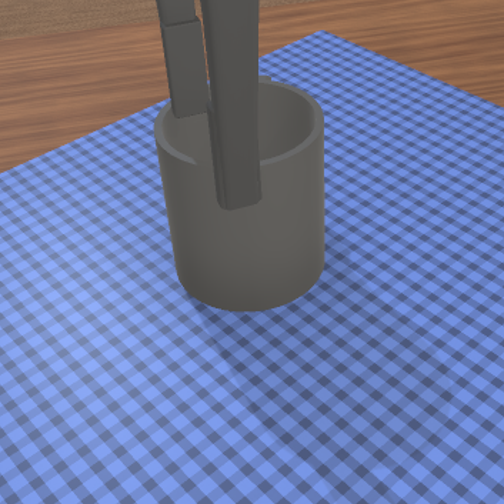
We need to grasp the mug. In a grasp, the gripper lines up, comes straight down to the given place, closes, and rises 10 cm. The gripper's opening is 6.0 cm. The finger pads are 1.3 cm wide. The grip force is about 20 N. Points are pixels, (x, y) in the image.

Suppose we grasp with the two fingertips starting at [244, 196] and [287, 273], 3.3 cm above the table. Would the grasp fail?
No.
